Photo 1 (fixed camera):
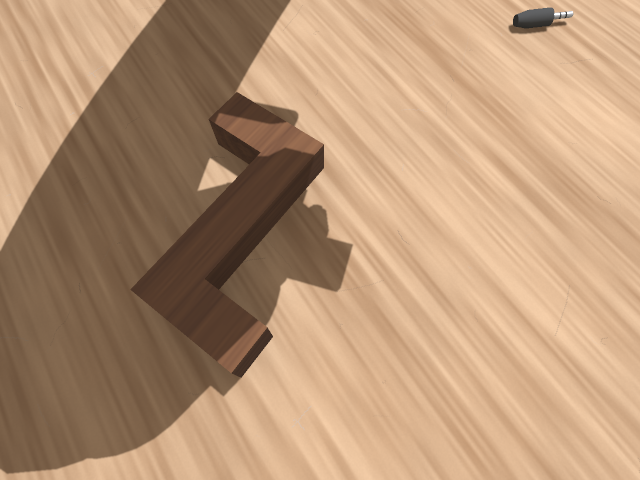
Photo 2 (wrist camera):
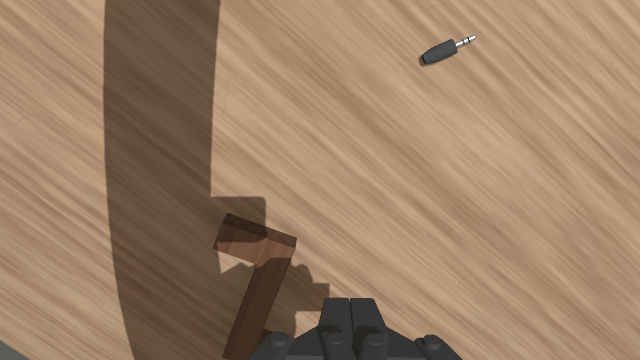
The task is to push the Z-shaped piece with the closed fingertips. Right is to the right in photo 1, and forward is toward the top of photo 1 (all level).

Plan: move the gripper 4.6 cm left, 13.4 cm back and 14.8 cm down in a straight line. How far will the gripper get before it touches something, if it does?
All the way
